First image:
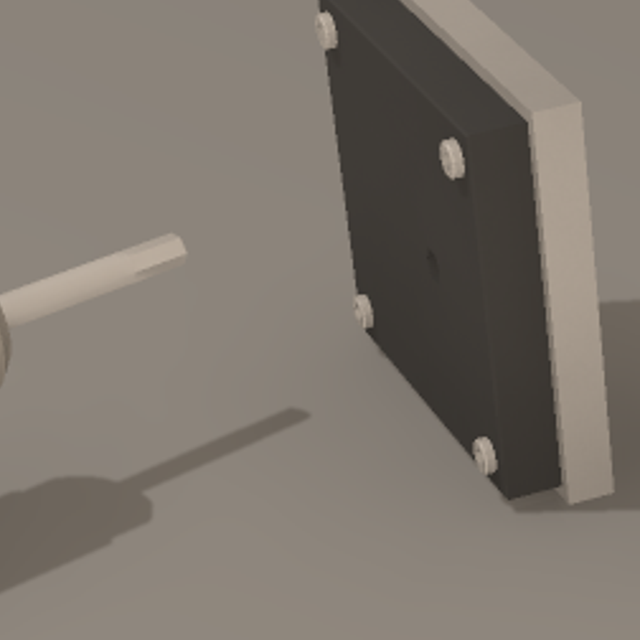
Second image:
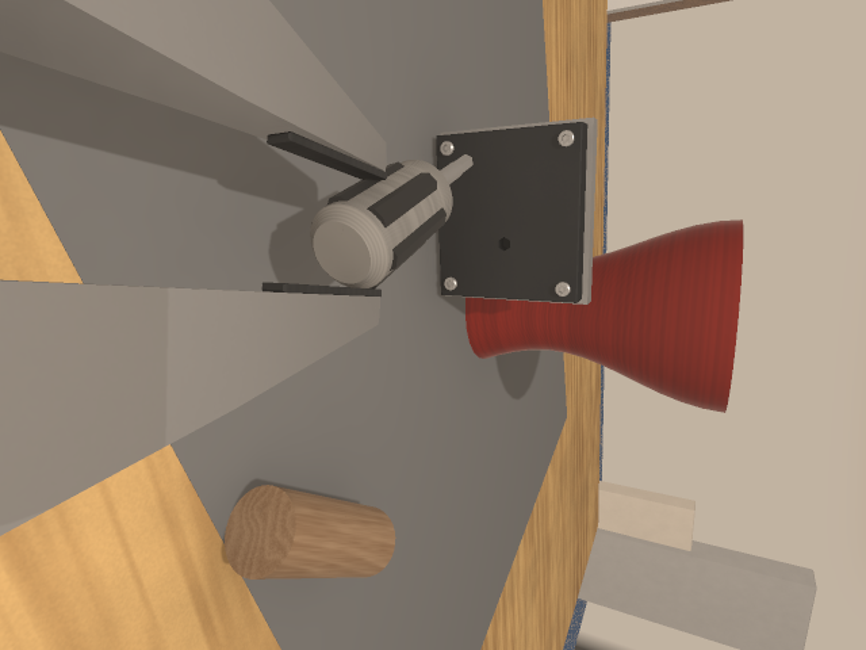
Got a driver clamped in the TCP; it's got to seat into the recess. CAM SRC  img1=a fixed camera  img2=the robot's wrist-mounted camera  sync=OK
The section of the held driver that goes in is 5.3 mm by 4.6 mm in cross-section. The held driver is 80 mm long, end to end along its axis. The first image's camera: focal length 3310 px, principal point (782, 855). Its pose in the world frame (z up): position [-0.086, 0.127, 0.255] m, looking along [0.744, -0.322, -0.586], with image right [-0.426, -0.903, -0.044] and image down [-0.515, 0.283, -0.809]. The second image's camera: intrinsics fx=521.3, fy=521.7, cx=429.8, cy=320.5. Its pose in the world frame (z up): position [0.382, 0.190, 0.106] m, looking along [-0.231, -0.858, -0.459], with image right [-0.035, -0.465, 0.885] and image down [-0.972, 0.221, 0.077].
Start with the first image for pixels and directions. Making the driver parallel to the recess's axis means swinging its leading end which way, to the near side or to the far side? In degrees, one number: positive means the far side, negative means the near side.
-16
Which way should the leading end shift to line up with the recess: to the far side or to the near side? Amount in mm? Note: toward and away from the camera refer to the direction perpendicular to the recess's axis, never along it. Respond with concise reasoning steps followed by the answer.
The first image: leading end at (179, 248), recess at (433, 266)
The second image: leading end at (466, 161), recess at (504, 244)
Let g be the gap along the axis, d the offset away from the first image's camera, and s the offset downward in the first image
s ≈ -11.6 mm
In the first image it looks 38.3 mm out along the axis: 0.96 g + 0.27 d = 38.3
In the second image it looks -30.9 mm across the axis (down is positive): -0.98 d + 0.19 s = -30.9
Solving: g = 31.7 mm, d = 29.3 mm
Final answer: Near side, 29.3 mm
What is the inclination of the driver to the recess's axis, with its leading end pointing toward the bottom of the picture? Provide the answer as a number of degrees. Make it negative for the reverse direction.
-6
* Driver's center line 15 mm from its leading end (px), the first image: (98, 277)
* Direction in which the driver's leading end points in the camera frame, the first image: [0.74, -0.40, 0.54]
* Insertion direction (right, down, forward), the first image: [0.90, -0.28, 0.32]
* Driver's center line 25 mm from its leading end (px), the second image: (437, 182)
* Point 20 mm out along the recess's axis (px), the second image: (485, 249)
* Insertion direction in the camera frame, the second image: [0.46, -0.22, 0.86]
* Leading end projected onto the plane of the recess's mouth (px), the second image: (498, 164)
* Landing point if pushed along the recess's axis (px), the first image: (367, 204)
